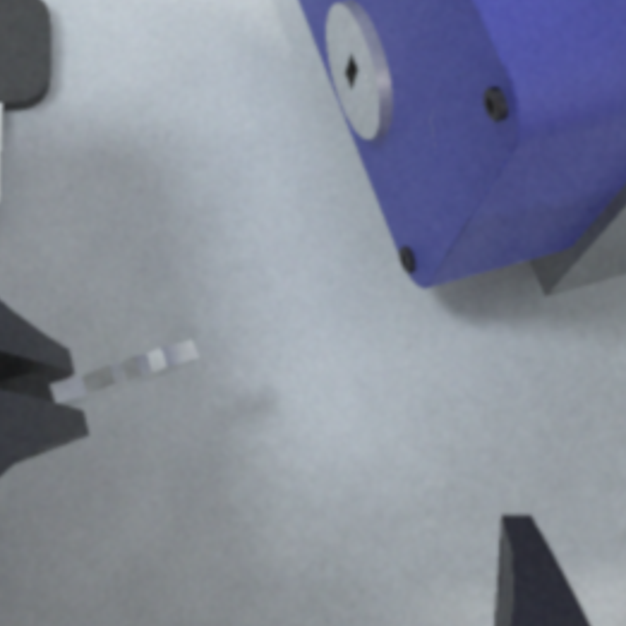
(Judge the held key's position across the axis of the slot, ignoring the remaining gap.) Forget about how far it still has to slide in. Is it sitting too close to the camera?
Yes

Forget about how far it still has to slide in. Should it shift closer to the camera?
No

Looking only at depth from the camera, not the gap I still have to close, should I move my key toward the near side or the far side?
Toward the far side.

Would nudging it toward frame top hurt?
No

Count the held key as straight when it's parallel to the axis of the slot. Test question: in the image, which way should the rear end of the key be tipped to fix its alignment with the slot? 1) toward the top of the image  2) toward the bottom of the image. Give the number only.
1
